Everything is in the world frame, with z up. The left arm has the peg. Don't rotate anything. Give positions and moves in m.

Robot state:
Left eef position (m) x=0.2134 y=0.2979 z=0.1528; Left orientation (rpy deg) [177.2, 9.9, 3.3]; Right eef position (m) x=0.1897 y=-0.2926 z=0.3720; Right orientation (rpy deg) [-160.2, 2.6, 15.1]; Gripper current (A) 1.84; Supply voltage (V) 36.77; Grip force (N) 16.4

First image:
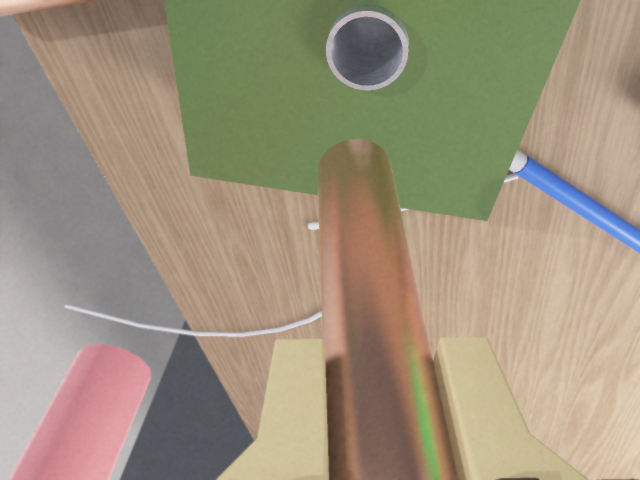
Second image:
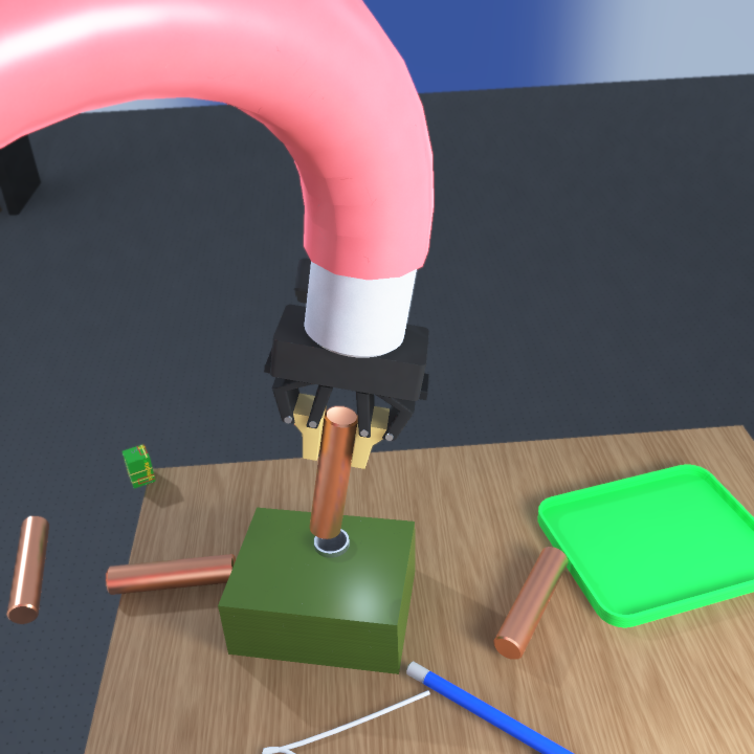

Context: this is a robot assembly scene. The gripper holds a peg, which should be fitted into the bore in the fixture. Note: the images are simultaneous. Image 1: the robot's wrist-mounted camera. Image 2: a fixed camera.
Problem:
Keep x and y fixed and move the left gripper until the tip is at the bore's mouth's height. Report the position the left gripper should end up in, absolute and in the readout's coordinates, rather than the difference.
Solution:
x=0.2134 y=0.2979 z=0.1215
